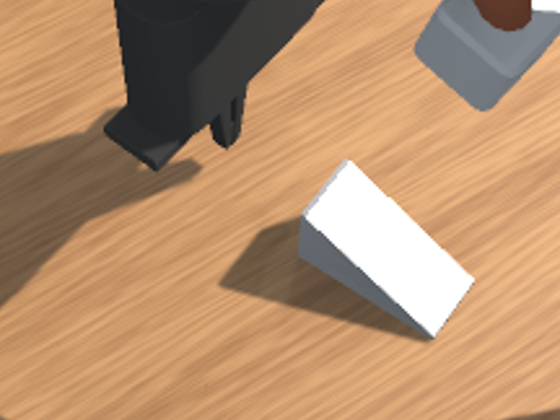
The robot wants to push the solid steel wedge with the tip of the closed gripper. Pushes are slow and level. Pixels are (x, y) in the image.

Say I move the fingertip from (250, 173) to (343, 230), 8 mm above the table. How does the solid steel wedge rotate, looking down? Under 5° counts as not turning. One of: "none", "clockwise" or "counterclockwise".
none
